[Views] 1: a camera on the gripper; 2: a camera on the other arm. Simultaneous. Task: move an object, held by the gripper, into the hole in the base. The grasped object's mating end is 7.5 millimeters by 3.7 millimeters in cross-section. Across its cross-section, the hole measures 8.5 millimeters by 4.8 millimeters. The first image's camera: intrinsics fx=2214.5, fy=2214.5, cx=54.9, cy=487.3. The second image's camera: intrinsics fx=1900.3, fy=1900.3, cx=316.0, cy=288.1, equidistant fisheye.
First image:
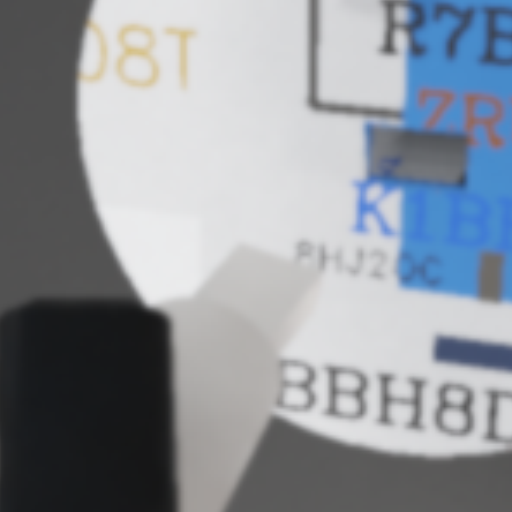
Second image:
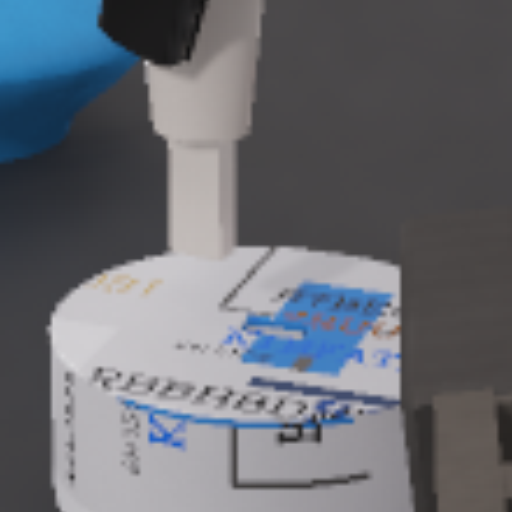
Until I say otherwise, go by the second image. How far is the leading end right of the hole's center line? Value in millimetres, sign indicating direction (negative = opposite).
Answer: -10

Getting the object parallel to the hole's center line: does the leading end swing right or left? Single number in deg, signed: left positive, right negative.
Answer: +1.2

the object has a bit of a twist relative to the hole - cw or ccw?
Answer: cw

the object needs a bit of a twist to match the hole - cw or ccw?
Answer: ccw

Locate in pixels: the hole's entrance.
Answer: (275, 327)

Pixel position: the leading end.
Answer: (202, 252)

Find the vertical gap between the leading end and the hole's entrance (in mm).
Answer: 12

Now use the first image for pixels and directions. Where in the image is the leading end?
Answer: (278, 275)

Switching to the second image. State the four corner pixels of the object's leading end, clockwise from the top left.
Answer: (170, 251), (185, 243), (235, 253), (220, 262)

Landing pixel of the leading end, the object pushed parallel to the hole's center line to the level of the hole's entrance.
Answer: (202, 337)

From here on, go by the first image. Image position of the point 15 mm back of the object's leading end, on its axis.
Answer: (212, 353)

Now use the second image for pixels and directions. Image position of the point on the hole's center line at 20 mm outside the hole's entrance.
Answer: (279, 185)

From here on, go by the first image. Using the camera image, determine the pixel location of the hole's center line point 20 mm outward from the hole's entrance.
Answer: (346, 251)

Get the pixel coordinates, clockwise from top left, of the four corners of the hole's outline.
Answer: (367, 125), (468, 136), (465, 190), (366, 179)

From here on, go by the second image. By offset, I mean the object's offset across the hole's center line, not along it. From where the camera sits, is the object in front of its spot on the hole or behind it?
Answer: in front

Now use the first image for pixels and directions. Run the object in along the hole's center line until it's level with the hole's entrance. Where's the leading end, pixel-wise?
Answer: (322, 220)

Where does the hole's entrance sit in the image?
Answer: (416, 158)

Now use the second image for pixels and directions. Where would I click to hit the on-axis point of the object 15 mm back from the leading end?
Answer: (201, 141)

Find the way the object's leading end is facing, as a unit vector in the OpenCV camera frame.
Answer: [-0.01, 0.93, 0.38]

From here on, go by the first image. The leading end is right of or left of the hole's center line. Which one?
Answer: Left

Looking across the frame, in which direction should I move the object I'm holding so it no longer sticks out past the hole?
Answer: To the right.
